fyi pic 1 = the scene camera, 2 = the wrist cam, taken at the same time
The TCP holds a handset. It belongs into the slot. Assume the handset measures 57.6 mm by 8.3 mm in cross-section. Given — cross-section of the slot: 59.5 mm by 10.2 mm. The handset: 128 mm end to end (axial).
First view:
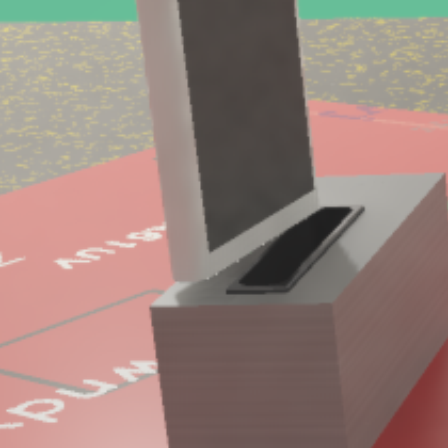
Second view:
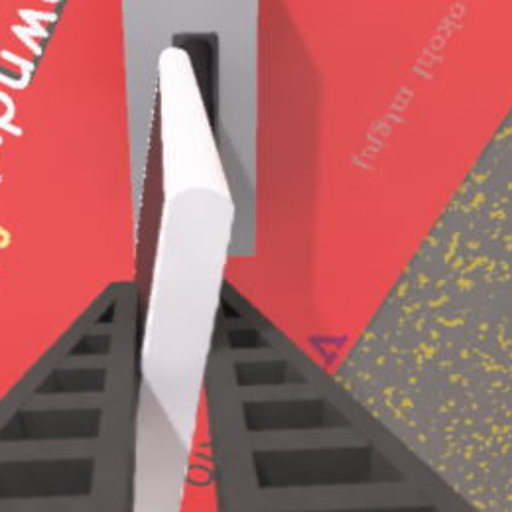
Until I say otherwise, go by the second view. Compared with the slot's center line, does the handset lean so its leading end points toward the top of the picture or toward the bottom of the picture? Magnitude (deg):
0°
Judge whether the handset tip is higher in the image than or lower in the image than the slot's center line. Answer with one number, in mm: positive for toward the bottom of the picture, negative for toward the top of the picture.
2
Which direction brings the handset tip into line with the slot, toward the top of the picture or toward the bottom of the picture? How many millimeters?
up, 2 mm
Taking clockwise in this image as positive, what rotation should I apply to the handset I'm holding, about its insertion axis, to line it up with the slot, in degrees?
-10°
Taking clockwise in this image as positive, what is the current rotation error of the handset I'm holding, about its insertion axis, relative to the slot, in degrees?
+10°
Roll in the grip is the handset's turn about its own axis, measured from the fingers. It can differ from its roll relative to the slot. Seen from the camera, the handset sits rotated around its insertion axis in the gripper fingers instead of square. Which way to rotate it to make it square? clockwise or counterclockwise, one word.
counterclockwise
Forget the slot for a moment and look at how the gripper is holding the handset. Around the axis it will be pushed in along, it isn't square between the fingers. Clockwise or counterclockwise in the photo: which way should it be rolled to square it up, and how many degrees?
counterclockwise, 10 degrees
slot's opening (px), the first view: (298, 244)
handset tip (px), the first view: (249, 242)
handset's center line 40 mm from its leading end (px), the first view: (226, 54)
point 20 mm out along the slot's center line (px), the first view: (288, 151)
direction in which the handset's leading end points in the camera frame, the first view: [0.09, 0.93, 0.37]
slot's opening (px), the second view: (197, 140)
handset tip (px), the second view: (162, 146)
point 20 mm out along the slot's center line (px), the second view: (201, 158)
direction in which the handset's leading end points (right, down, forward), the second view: [-0.03, -0.34, 0.94]
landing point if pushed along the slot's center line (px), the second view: (162, 145)
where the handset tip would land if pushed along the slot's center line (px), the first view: (249, 246)
